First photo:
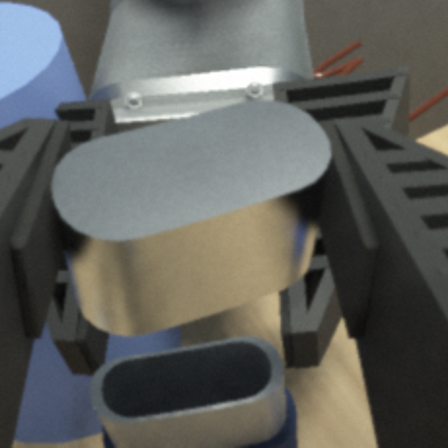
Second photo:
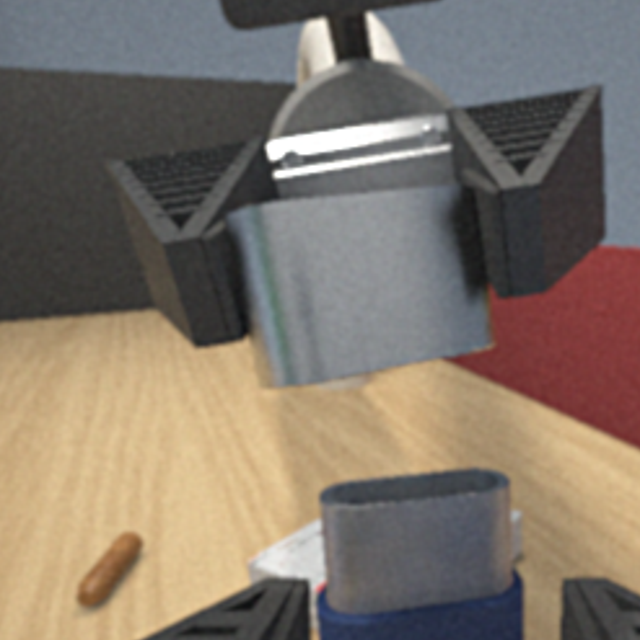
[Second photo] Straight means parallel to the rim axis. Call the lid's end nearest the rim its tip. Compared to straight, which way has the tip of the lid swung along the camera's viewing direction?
Toward the camera

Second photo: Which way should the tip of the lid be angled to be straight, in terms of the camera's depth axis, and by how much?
Away from the camera, 3°

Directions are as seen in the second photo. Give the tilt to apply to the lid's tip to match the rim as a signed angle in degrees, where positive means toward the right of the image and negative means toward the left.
-6°

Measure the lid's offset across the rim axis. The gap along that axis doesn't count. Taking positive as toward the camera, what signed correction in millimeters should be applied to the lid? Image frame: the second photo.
-7.8 mm

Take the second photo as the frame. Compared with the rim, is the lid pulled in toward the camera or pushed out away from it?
Pulled in

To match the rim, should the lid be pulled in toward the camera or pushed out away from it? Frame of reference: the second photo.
Pushed out

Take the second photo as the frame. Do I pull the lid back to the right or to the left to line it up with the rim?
right
